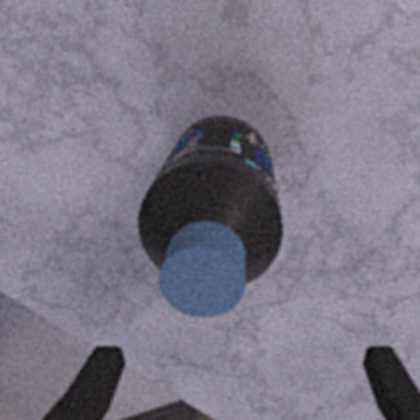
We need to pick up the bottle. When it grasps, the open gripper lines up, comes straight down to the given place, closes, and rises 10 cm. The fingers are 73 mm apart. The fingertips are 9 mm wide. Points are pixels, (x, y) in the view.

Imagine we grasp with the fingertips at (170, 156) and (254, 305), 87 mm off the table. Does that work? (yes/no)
yes
